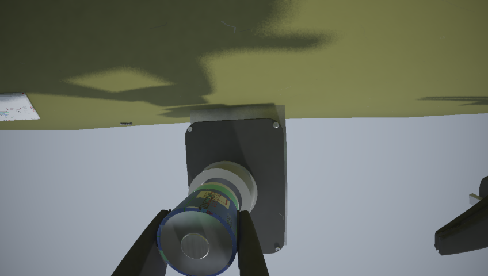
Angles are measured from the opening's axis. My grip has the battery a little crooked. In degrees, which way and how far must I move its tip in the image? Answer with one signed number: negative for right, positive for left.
-9°

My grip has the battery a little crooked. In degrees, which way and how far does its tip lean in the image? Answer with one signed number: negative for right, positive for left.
9°

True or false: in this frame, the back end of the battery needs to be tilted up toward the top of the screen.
False

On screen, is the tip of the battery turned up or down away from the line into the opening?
down
